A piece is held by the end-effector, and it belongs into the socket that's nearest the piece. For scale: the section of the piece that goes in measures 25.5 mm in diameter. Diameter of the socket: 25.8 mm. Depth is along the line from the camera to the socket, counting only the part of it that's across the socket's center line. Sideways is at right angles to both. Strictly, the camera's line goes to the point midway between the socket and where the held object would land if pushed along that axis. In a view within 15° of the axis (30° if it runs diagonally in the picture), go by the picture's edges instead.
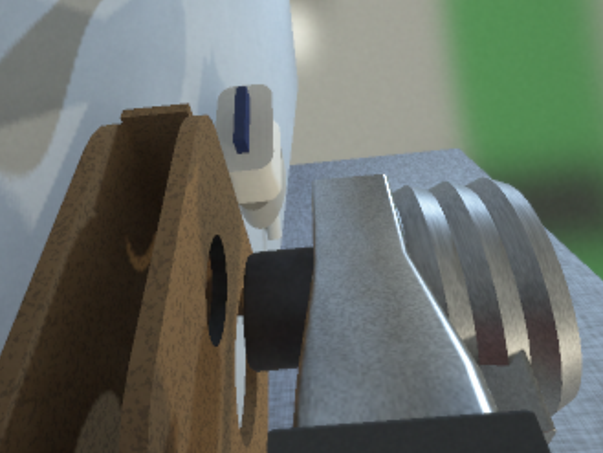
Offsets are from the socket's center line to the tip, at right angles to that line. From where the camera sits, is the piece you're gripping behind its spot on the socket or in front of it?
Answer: In front
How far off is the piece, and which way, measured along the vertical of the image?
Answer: 5 mm toward the bottom
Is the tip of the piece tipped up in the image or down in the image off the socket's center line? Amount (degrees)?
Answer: 0°
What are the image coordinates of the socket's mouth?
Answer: x=217, y=287
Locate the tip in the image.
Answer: x=251, y=309
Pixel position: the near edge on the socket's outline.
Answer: x=205, y=287
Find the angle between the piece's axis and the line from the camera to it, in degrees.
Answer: 81
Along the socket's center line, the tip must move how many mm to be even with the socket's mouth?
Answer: 9 mm
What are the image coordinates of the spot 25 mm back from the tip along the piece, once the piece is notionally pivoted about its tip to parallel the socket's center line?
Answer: x=349, y=299
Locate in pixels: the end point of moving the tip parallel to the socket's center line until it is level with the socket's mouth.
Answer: x=213, y=312
